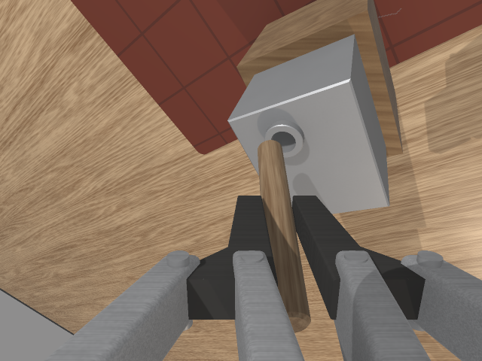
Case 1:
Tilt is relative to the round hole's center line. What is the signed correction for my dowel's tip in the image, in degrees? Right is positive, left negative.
15°
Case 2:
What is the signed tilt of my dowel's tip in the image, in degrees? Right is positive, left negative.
-15°
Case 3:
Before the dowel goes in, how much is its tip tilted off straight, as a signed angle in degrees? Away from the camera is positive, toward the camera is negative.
+5°
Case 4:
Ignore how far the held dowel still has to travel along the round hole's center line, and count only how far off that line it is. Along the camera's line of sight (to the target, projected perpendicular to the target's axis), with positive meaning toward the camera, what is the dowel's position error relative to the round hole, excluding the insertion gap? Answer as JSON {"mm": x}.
{"mm": 2}
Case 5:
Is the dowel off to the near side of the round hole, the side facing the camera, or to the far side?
near
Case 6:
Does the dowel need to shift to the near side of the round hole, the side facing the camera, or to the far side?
far
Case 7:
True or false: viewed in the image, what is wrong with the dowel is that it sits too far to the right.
False
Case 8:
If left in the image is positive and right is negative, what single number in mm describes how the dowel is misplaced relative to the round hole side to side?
+5 mm
